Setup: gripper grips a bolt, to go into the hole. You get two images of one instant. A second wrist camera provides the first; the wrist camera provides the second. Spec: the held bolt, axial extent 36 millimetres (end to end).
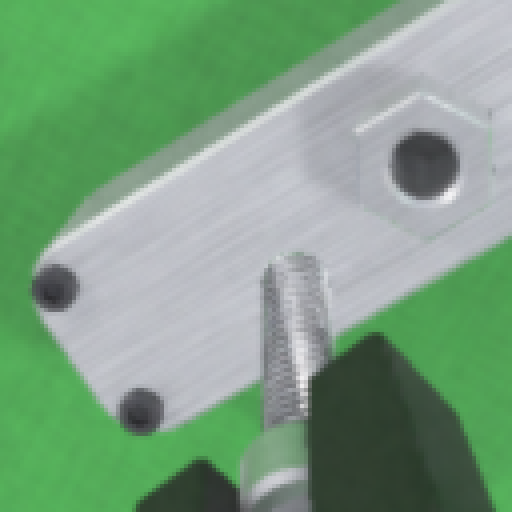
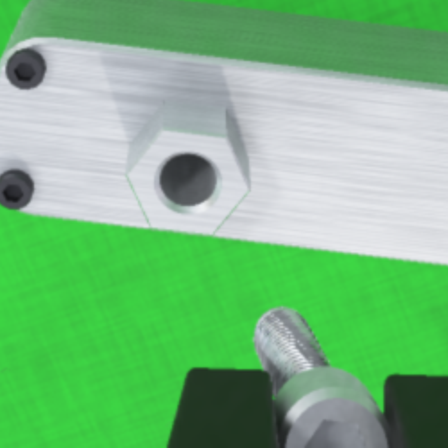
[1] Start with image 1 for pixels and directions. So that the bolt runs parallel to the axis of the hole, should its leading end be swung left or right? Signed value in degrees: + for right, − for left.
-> 11

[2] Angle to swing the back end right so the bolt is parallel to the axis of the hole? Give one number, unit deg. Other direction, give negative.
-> -11

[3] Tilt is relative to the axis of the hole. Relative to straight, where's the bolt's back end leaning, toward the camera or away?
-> It's leaning away from the camera.

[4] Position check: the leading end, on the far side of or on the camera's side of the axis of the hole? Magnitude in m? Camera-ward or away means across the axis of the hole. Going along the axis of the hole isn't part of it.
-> far side, 0.0070 m

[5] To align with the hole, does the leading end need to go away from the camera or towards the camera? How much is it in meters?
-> towards, 0.0070 m
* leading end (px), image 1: (294, 277)
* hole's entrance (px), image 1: (424, 168)
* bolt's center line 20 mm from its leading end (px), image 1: (300, 402)
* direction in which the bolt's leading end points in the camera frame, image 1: [-0.04, -0.49, 0.87]
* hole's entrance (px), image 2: (187, 182)
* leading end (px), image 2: (281, 336)
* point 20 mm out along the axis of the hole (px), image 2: (185, 255)
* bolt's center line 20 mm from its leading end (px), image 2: (308, 394)
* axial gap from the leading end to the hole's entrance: 0.0299 m
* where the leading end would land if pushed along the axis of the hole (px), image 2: (269, 214)
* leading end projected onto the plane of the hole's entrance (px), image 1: (321, 196)

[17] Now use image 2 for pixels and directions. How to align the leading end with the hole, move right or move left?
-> left

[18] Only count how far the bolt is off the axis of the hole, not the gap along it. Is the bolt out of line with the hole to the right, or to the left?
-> right

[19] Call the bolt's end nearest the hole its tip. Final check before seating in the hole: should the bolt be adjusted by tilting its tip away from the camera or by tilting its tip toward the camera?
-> It should be adjusted by tilting its tip 19° toward the camera.
